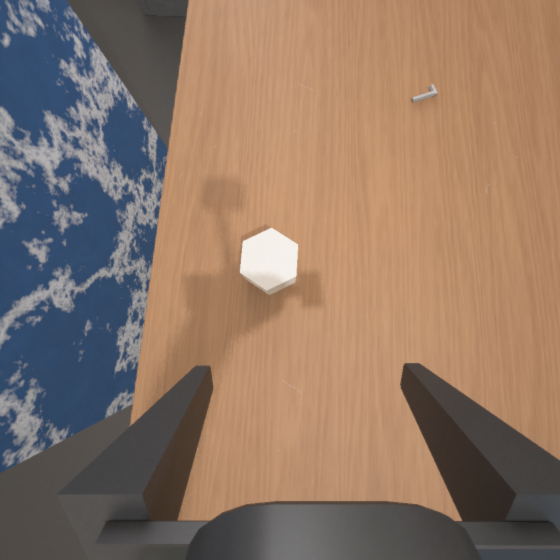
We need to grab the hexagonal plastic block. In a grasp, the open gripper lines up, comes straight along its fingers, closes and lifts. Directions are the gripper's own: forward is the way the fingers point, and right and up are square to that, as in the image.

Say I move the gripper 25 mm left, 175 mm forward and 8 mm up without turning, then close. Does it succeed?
Yes.

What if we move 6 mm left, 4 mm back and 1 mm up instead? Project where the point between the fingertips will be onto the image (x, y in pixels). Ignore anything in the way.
[294, 379]

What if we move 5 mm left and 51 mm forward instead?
[293, 326]

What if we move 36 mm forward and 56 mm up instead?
[302, 255]

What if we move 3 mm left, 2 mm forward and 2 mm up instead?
[300, 369]

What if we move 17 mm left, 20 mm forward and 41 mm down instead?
[277, 405]

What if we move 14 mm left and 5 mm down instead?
[281, 382]

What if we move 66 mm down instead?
[305, 461]

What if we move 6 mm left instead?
[294, 375]
